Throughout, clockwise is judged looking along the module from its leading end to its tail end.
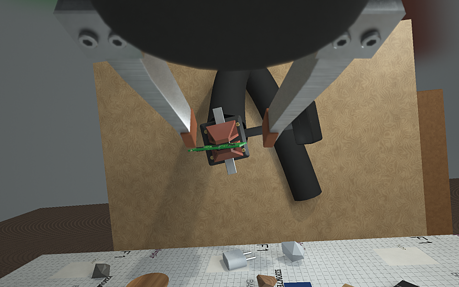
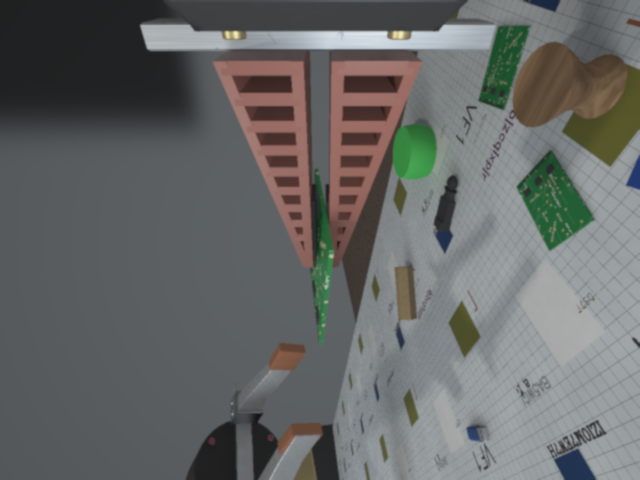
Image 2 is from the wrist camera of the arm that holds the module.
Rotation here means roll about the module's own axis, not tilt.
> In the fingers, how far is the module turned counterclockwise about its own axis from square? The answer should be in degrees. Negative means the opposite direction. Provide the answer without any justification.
-7

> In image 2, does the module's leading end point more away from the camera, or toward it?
Away

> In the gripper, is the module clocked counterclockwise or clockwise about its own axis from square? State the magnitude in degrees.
7° clockwise
